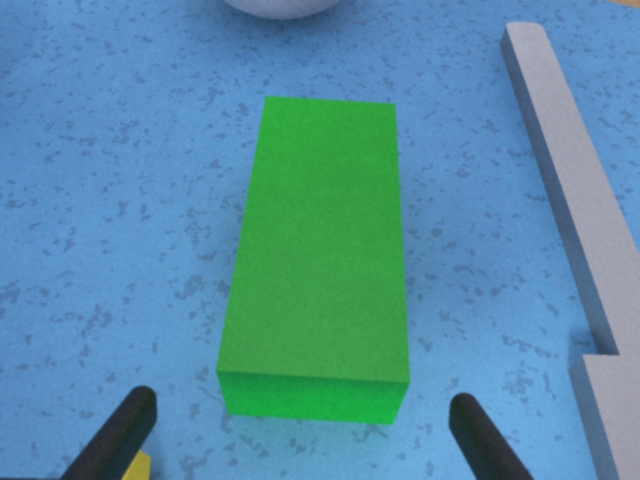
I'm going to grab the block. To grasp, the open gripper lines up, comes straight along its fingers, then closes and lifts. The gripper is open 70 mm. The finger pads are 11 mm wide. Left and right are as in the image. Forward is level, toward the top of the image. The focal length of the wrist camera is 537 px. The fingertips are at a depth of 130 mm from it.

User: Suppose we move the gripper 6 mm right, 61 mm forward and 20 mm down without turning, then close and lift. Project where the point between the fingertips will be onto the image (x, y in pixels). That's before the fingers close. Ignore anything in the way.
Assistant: [325, 255]

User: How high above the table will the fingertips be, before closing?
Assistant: 33 mm

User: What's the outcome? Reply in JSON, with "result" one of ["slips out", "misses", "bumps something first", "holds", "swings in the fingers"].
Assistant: {"result": "holds"}
